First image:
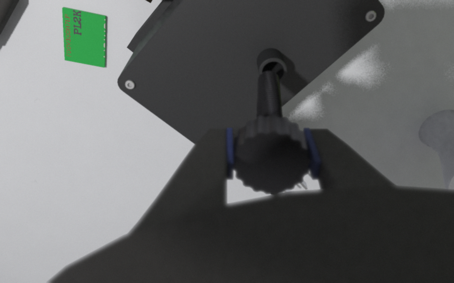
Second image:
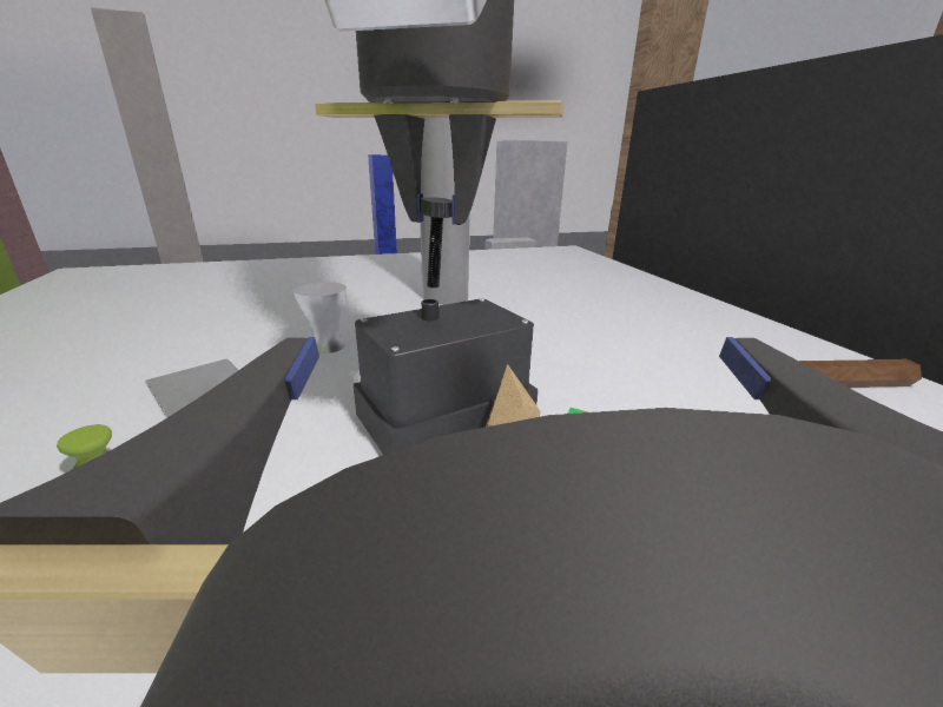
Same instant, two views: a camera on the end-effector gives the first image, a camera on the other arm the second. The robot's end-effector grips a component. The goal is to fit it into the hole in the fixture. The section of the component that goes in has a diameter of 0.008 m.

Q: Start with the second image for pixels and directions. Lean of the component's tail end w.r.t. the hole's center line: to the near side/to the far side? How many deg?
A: 3° to the near side

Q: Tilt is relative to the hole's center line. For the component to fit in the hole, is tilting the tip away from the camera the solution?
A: No

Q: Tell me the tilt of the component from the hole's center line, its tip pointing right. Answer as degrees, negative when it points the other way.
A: -4

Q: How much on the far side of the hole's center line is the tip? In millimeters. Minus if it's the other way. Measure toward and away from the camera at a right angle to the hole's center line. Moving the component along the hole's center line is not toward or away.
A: -2.1
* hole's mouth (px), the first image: [273, 71]
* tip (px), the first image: [268, 80]
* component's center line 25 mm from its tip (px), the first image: [269, 113]
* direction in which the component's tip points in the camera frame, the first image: [0.09, -0.55, 0.83]
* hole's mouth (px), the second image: [429, 301]
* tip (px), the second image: [433, 286]
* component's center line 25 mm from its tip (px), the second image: [435, 245]
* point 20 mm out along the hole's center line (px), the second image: [429, 270]
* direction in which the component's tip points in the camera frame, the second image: [-0.09, 0.89, 0.45]
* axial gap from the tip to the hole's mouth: 10.4 mm
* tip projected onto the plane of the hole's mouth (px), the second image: [433, 302]
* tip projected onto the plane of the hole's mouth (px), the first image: [266, 68]

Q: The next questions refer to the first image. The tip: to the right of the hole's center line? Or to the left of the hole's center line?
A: left

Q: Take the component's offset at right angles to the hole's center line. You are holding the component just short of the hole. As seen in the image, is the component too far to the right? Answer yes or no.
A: No
